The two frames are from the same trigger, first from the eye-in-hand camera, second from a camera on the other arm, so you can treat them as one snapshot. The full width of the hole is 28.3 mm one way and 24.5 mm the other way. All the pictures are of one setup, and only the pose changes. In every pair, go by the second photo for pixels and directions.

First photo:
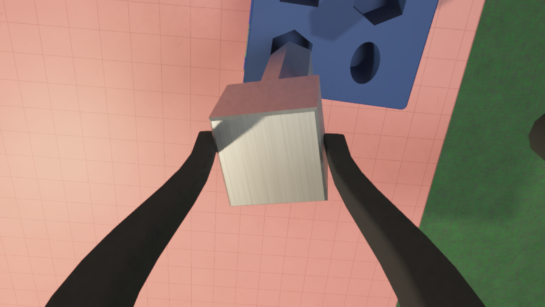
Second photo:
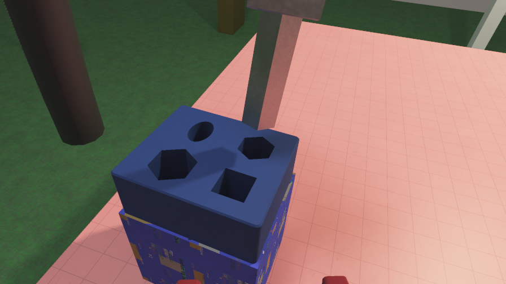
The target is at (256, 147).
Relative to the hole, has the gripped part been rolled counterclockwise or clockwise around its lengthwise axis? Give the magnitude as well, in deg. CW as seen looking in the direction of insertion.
17° counterclockwise
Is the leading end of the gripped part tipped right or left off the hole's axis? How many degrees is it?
6° left
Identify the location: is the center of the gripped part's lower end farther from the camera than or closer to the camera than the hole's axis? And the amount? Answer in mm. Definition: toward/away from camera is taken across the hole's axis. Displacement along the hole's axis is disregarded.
0.7 mm closer
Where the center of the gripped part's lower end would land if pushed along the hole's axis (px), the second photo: (256, 148)
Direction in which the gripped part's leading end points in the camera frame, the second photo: [-0.15, 0.75, 0.65]

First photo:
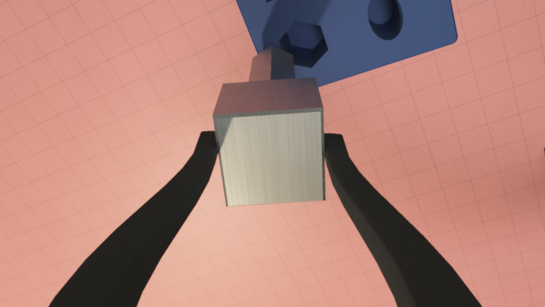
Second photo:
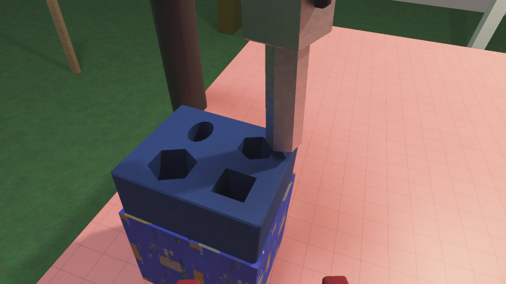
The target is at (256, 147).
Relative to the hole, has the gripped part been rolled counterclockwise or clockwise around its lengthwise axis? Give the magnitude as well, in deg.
17° clockwise
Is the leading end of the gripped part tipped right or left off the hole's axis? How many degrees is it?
5° right
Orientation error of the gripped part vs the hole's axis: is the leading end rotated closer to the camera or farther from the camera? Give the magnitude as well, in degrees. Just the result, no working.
2° closer
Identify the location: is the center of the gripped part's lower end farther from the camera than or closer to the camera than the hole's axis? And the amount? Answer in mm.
0.8 mm closer
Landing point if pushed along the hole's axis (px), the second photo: (282, 151)
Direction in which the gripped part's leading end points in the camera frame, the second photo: [0.04, 0.78, 0.62]
